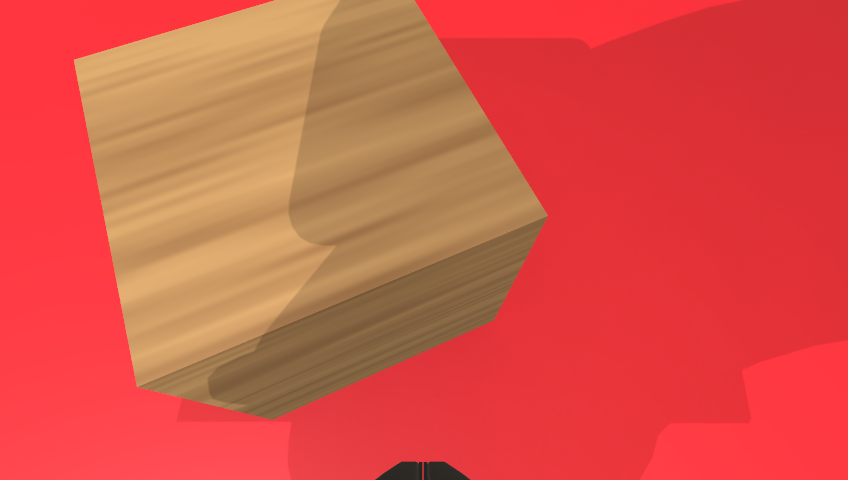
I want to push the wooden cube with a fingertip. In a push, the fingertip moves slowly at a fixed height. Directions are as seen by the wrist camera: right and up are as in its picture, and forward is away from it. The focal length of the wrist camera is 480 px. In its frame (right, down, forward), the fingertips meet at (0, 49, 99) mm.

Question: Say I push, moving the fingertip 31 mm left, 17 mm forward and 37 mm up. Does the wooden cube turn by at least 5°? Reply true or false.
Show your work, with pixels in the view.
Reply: The push goes from (423, 475) to (296, 289).
In the view, it goes mostly up.
The center of mass is at (326, 216). Projected to the push's height, it's at (340, 250).
The push's line passes left of the center of mass.
Pushing up, left of the center of mass, turns it clockwise.
Answer: true

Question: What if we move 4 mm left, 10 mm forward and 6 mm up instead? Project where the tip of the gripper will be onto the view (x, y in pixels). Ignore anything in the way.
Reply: (403, 428)
